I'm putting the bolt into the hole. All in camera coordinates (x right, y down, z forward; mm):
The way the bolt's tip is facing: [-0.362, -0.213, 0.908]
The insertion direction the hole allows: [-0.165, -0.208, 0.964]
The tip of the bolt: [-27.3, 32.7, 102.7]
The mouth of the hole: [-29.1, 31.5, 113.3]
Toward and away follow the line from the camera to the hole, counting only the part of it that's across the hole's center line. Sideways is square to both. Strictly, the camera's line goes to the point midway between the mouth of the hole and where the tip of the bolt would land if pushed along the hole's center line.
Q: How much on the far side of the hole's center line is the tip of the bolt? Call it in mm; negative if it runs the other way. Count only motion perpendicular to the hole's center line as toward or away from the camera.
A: -1.1
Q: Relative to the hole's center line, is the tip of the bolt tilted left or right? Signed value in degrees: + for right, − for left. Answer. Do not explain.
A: -12
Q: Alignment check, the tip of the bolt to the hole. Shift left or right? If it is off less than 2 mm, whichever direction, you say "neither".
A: neither
